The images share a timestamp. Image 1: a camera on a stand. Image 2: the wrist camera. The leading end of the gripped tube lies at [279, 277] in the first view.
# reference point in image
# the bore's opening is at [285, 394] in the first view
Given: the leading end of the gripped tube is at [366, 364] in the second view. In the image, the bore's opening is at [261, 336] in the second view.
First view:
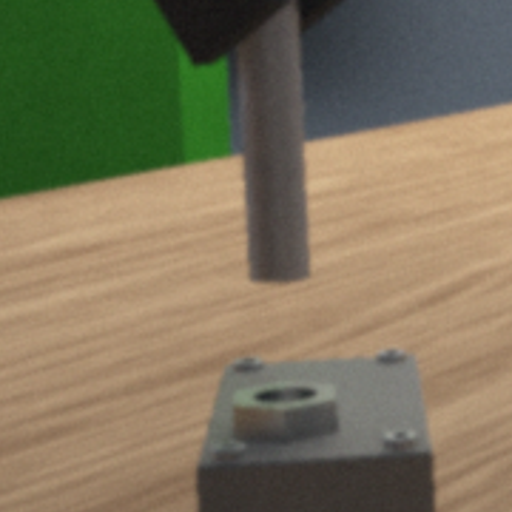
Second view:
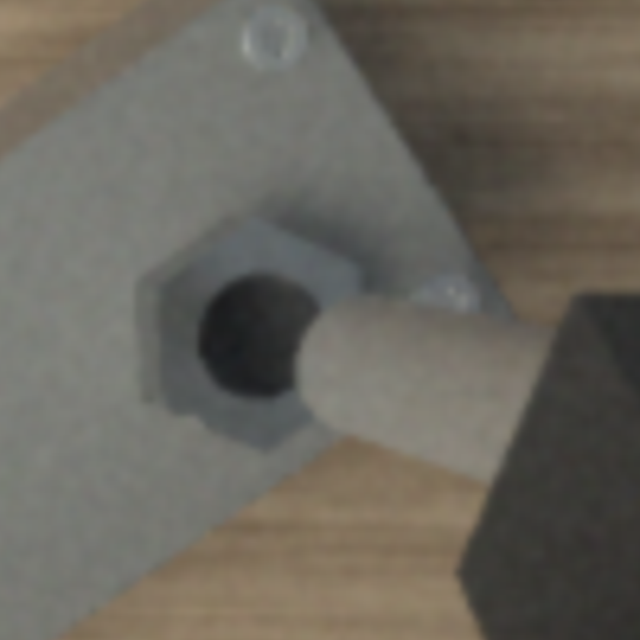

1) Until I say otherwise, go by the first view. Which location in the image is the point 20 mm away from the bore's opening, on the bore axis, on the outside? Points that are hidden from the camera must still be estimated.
[280, 288]
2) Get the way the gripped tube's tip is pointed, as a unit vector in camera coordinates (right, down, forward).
[0.03, 0.99, 0.11]
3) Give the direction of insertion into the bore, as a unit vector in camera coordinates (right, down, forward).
[0.03, 0.99, 0.11]
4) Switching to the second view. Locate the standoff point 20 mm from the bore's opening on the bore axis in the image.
[356, 361]
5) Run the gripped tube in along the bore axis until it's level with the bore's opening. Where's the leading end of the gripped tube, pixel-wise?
[260, 336]
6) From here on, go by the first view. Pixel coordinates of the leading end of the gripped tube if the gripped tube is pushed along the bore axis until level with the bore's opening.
[285, 394]
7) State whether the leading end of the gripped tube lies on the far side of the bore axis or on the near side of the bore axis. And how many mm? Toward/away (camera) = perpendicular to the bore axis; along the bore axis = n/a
0.0 mm
